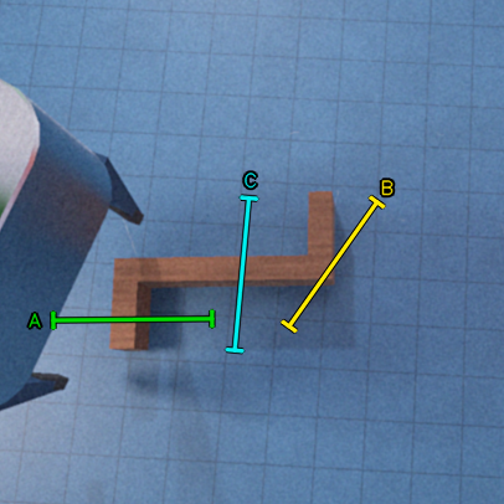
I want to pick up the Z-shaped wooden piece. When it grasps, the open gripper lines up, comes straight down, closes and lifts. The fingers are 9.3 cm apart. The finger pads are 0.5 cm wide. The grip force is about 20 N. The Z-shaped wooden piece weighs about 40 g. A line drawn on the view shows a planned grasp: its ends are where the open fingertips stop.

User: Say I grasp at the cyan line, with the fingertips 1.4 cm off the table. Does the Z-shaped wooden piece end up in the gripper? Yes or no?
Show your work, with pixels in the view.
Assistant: Open fingertips: (234, 350) and (248, 198)
Way in: clear.
The fingers overlap it by 0.9 cm from their tips.
Width at the pads: 1.3 cm
Once gripped, the pads press on it head-on.
Weight: about 40 g
Center of mass: (227, 272), 0.9 cm horizontally from the middle of where it's gripped
The pads can hold that.
Answer: Yes
